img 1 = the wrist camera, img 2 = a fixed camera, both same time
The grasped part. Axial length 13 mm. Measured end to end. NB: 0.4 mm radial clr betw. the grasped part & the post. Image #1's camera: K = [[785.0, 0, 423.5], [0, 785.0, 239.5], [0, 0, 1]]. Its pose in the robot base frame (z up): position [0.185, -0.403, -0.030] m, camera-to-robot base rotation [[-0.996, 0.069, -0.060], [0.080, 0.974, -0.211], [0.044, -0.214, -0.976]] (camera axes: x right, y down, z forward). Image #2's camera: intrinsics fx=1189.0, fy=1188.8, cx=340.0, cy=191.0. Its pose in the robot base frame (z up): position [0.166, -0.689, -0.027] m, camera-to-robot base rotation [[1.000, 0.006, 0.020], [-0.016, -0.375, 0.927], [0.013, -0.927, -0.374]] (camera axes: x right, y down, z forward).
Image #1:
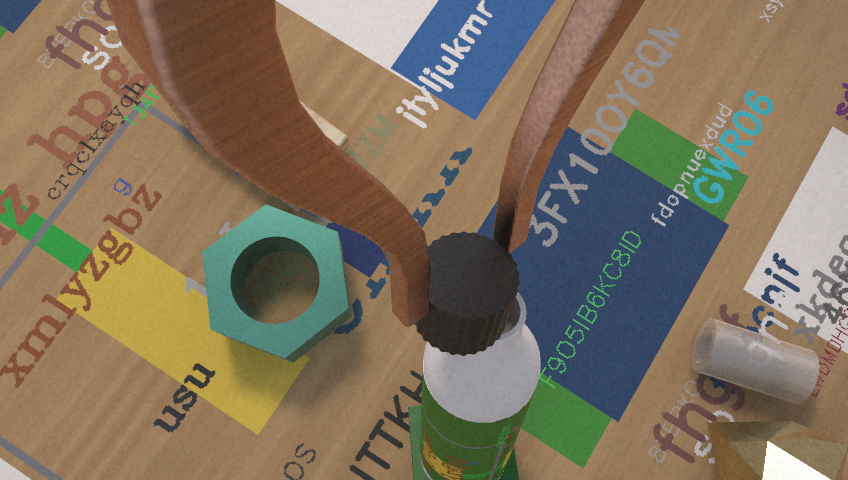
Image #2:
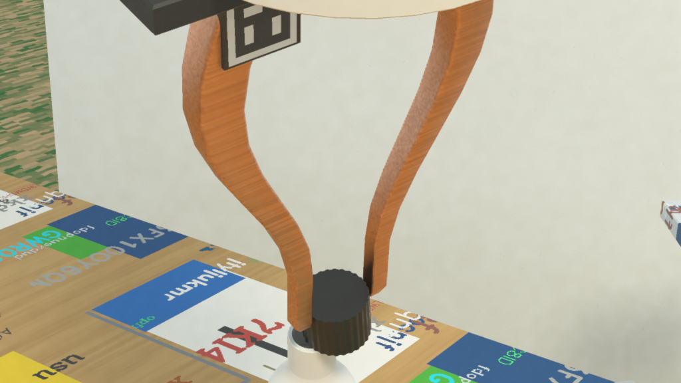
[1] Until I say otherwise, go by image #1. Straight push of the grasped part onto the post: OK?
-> Not yet. Tilt the grasped part's rear end 3 degrees to the left and 4 degrees nearer to the camera, pivoting on its leading end. Shift the grasped part 6 mm to the right and 2 mm further from the camera. Then slide it straight on.
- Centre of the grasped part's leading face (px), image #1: (459, 312)
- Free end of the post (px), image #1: (492, 309)
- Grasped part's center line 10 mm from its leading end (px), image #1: (466, 283)
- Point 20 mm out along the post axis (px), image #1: (503, 255)
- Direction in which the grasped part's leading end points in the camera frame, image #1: [-0.08, 0.57, 0.82]
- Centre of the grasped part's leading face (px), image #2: (336, 328)
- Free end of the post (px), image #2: (312, 333)
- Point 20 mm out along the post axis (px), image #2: (312, 278)
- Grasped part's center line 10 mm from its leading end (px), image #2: (334, 303)
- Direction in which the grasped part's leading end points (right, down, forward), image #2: [0.06, 0.72, 0.69]
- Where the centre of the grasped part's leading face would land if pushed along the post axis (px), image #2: (336, 332)
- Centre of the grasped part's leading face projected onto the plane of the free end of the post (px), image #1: (458, 315)
